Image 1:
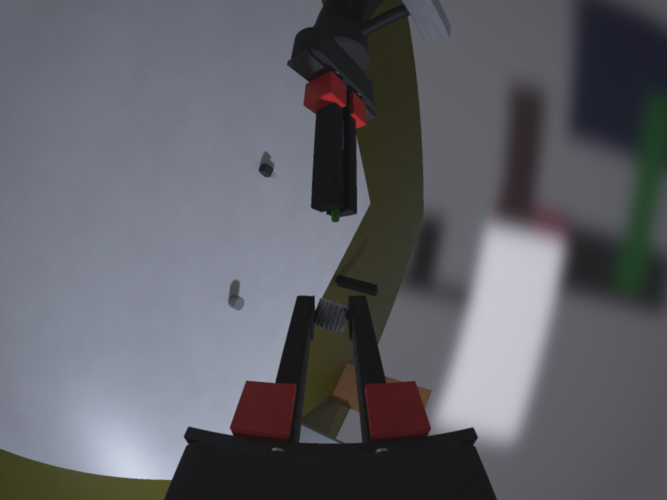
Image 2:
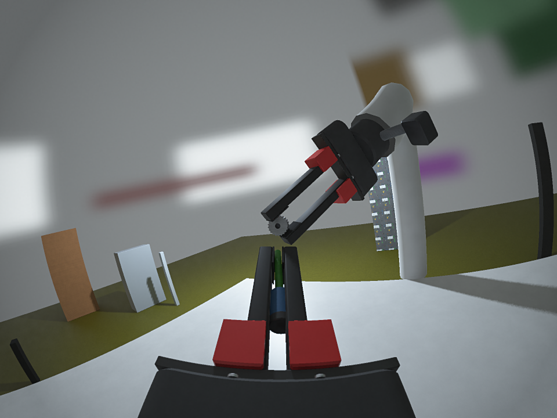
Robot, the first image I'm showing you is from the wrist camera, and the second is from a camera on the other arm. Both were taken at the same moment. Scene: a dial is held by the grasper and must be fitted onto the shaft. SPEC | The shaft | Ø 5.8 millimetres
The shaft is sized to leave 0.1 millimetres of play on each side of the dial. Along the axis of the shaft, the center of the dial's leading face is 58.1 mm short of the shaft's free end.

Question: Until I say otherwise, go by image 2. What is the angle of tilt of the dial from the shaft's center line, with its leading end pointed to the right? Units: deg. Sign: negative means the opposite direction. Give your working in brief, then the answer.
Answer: Leading end at (277, 226)
10 mm back along its center line: (279, 225)
If it were straight, that would be at (277, 222)
The difference has a component of 1.4 px to the right
At about 0.86 px/mm, that's 1.4 / 0.86 = 1.6 mm
Its back end leans asin(1.6 / 10) = 9° that way, so its leading end points to the left
Answer: -9
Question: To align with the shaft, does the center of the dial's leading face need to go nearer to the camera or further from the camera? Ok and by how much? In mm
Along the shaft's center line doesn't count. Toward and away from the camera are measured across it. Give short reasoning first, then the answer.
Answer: Image 2: leading end at (277, 226), shaft at (277, 252)
Image 1: leading end at (335, 303), shaft at (335, 221)
Let g be the gap along the axis, d the offset away from image 2's camera, and s the offset to the right in image 2
s ≈ 1.4 mm
In image 2 it looks 28.9 mm out along the axis: 0.48 g - 0.88 d + 0.01 s = 28.9
In image 1 it looks 55.9 mm out along the axis: 0.97 g + 0.13 d - 0.2 s = 55.9
Solving: g = 58.1 mm, d = -1.1 mm
Answer: 1.1 mm further
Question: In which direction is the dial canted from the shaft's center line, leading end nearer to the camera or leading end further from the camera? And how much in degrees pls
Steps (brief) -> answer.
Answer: Leading end at (277, 226)
10 mm back along its center line: (279, 225)
If it were straight, that would be at (277, 222)
The difference has a component of 2.4 px further from the camera
At about 0.8 px/mm, that's 2.4 / 0.8 = 3.0 mm
Its back end leans asin(3.0 / 10) = 17° that way, so its leading end points nearer to the camera
Answer: 17 degrees nearer
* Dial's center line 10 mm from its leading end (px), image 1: (330, 317)
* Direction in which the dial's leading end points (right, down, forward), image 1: [0.34, -0.94, 0.09]
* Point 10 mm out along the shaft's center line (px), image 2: (277, 246)
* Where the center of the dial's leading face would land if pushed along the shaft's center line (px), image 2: (279, 251)
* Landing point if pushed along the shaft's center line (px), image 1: (335, 221)
